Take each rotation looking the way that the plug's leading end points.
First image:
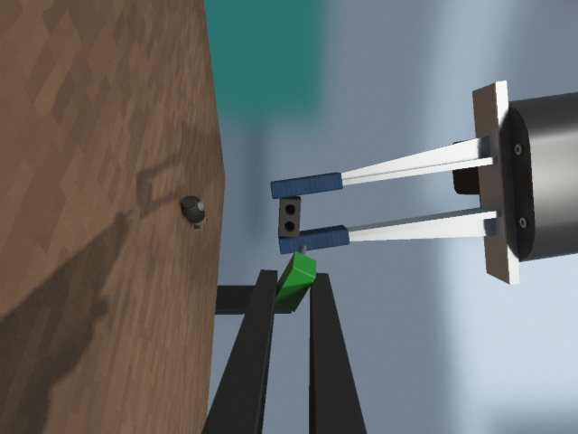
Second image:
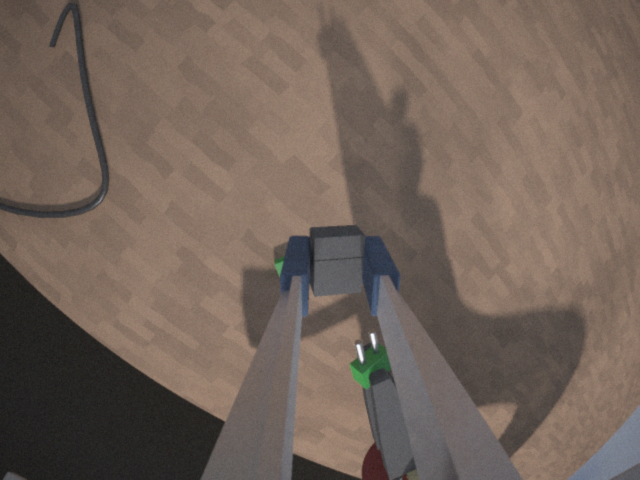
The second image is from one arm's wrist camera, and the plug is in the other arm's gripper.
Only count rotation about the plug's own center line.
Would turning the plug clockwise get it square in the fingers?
no

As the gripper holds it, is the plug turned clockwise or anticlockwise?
clockwise
